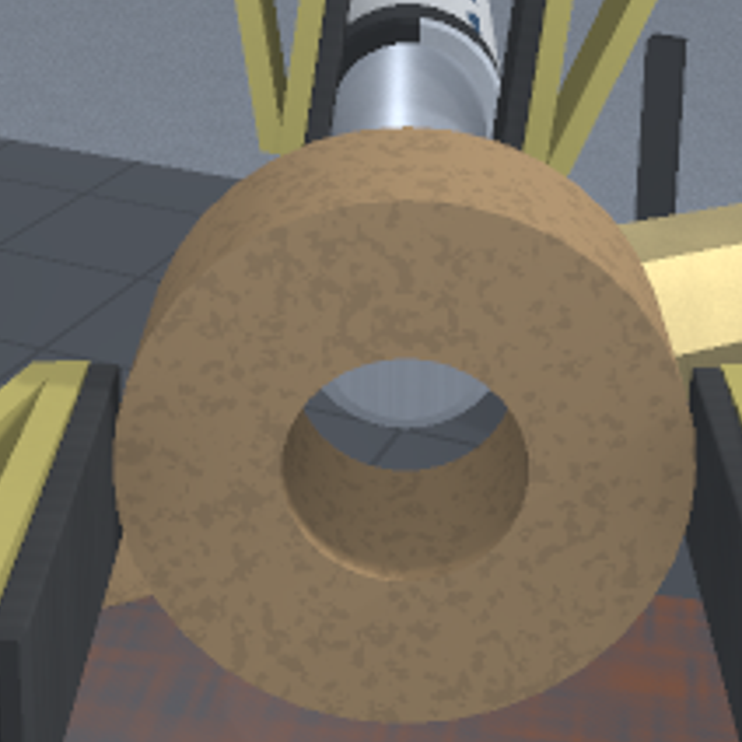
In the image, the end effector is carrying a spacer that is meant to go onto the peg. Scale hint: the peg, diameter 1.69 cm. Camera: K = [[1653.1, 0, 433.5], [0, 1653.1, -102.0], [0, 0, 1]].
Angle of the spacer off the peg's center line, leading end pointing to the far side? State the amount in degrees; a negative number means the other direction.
0
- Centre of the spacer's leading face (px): [406, 371]
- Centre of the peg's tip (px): [406, 345]
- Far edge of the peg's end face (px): [405, 419]
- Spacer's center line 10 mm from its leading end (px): [405, 440]
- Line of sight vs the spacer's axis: 29°
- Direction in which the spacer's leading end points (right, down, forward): [-0.01, -0.22, 0.97]
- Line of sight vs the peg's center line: 28°
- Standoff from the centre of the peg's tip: 3.7 mm
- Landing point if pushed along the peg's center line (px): [406, 347]
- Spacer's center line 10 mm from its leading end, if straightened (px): [405, 440]
